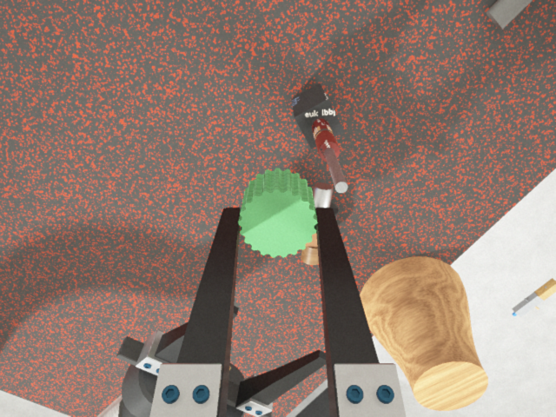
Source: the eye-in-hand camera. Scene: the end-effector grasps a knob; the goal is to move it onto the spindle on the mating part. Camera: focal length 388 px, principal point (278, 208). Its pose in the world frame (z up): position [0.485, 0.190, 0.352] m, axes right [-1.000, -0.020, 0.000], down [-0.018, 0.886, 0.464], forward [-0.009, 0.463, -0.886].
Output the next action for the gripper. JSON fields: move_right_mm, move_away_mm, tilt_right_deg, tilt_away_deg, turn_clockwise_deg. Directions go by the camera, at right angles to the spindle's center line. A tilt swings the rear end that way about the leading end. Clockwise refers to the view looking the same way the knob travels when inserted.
{"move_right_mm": 29.5, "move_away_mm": 9.9, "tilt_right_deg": 1, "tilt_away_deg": 0, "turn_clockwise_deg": 0}

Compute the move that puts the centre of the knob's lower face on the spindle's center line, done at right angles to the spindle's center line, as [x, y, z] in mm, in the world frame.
[-31.0, 3.1, 0.0]

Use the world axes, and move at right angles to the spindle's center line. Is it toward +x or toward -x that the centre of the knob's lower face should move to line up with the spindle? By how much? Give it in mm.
-x, 31.0 mm

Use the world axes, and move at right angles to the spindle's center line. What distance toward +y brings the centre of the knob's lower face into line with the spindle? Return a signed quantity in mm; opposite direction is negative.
3.1

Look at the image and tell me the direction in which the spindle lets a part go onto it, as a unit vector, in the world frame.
[0.00, 0.00, -1.00]

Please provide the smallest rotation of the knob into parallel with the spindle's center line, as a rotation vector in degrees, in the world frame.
[0, -1, 0]

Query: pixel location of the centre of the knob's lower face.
(278, 200)

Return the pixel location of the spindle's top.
(341, 187)

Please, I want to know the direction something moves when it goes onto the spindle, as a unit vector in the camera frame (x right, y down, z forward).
[0.00, -0.46, 0.89]

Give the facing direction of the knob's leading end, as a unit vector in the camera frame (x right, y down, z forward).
[0.02, -0.46, 0.89]

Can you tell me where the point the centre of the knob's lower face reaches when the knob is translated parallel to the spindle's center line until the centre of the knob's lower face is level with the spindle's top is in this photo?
(278, 180)
